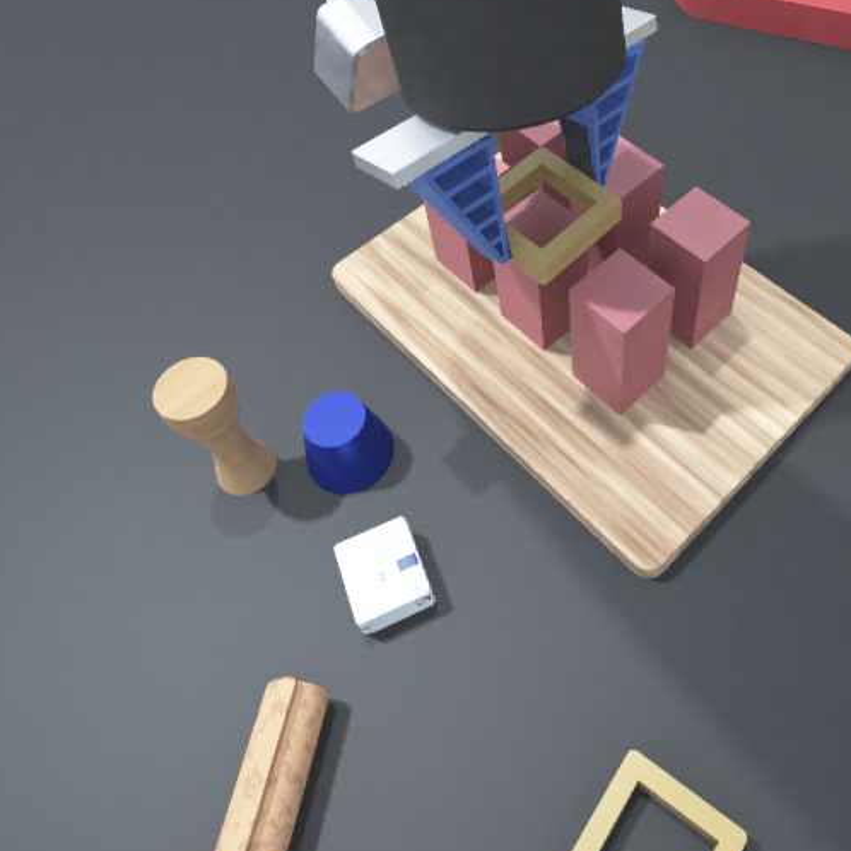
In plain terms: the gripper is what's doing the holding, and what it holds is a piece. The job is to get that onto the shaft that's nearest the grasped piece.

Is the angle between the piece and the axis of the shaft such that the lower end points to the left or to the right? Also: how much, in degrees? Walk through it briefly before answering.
Lower end at [543, 221]
10 mm back along its center line: [541, 203]
If it were straight, that would be at [542, 202]
The difference has a component of 1.0 px to the left
At about 2.97 px/mm, that's 1.0 / 2.97 = 0.3 mm
Its upper end leans asin(0.3 / 10) = 2° that way, so its lower end points to the right
Answer: 2° right
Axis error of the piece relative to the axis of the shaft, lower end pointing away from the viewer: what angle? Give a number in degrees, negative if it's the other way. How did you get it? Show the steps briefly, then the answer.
Lower end at [543, 221]
10 mm back along its center line: [541, 203]
If it were straight, that would be at [542, 202]
The difference has a component of 0.7 px toward the viewer
At about 2.2 px/mm, that's 0.7 / 2.2 = 0.3 mm
Its upper end leans asin(0.3 / 10) = 2° that way, so its lower end points away from the viewer
Answer: 2
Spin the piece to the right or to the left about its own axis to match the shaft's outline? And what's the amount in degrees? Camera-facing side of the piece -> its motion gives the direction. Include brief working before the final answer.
Across its lower end, its midline runs from [502, 255] to [582, 189]
Matched to the shaft, that would run from [502, 254] to [583, 190]
So it's rolled about 1° to the right
Answer: 1° left
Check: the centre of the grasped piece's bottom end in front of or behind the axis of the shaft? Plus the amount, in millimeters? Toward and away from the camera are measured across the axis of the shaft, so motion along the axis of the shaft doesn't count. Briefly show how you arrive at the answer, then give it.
Lower end at [543, 221], shaft at [537, 225]
Gap along the axis ≈ 8.9 mm
Pushed straight on, it lands at [544, 238]
Its miss has a component of 13.7 px toward the viewer
Scale that way ≈ 2.14 px/mm
Offset = 13.7 / 2.14 = 6.4 mm
Answer: 6.4 mm in front
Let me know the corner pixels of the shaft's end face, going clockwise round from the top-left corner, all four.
[487, 225], [539, 188], [587, 224], [536, 264]
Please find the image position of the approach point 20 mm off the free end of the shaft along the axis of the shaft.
[534, 186]
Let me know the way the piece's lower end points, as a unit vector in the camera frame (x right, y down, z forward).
[0.04, 0.60, 0.80]
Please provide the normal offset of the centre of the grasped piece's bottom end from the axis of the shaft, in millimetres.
6.8
